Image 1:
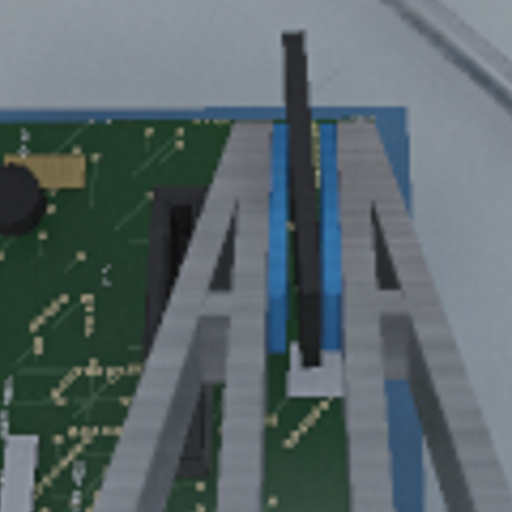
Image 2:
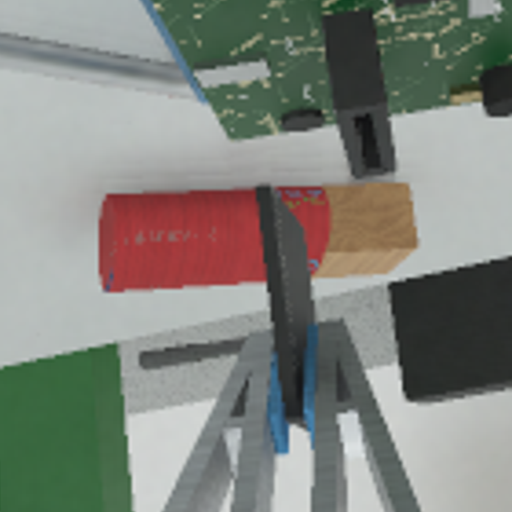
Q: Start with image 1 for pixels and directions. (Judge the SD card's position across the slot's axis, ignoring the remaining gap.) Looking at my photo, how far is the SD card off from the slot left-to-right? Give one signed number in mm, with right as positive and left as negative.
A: +13.8 mm

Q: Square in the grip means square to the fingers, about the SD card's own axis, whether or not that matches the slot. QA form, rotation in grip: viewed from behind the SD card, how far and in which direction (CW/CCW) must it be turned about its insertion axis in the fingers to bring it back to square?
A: 4° CW

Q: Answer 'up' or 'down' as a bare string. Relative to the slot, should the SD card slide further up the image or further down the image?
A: down

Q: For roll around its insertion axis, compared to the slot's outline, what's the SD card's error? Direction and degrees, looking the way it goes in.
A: Counterclockwise 4°
